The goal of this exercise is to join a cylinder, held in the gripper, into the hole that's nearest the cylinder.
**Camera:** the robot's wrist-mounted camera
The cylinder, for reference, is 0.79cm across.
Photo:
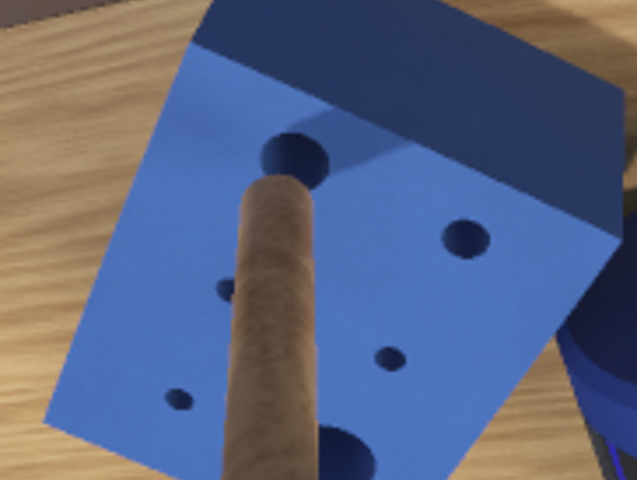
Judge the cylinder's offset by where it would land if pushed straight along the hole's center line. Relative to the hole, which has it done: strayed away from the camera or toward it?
toward

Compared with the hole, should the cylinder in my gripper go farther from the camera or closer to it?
It should go farther from the camera.

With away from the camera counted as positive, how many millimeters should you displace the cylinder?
0.8 mm

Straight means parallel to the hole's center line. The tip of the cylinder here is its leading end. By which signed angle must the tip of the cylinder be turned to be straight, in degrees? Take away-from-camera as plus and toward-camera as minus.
-11°

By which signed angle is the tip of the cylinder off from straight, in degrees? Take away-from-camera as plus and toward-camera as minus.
+11°

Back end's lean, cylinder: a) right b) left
a
